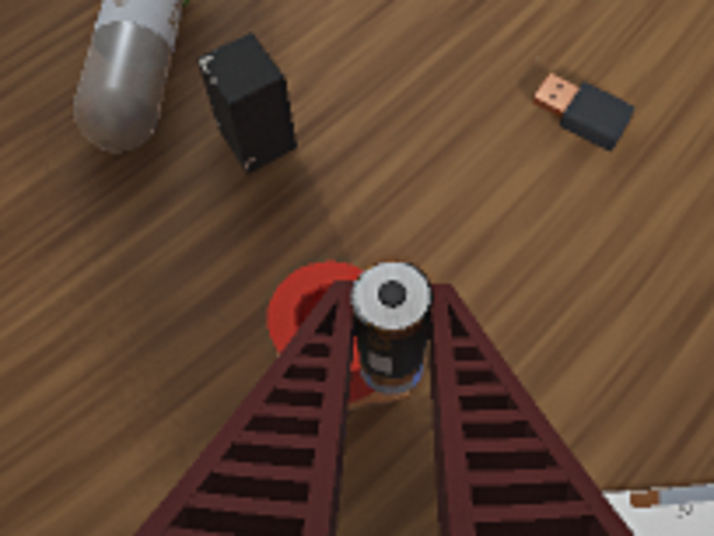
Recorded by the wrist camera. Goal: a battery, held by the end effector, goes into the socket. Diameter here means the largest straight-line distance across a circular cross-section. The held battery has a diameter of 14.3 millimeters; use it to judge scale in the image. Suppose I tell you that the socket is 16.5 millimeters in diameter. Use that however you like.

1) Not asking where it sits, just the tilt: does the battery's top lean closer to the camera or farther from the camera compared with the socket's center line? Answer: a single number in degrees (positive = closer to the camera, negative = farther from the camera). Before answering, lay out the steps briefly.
Tip at (391, 366)
50 mm back along its center line: (392, 295)
If it were straight, that would be at (392, 295)
The difference has a component of 0.0 px farther from the camera
At about 5.18 px/mm, that's 0.0 / 5.18 = 0.0 mm
Its top leans asin(0.0 / 50) = 0° that way
Answer: 0

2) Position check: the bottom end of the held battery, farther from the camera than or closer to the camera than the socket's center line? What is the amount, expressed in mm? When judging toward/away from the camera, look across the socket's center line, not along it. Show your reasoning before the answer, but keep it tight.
Tip at (391, 366), socket at (329, 316)
Gap along the axis ≈ 11.3 mm
Pushed straight in, it lands at (391, 377)
Its miss has a component of 66.2 px closer to the camera
Scale that way ≈ 3.75 px/mm
Offset = 66.2 / 3.75 = 17.7 mm
Answer: 17.7 mm closer

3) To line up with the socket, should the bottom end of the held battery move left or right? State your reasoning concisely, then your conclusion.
Tip at (391, 366), socket at (329, 316)
Gap along the axis ≈ 11.3 mm
Pushed straight in, it lands at (391, 377)
Its miss has a component of 54.4 px right
Scale that way ≈ 4.12 px/mm
Offset = 54.4 / 4.12 = 13.2 mm
Answer: Left

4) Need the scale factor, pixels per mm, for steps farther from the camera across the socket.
3.7

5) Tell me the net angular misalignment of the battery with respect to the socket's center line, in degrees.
0
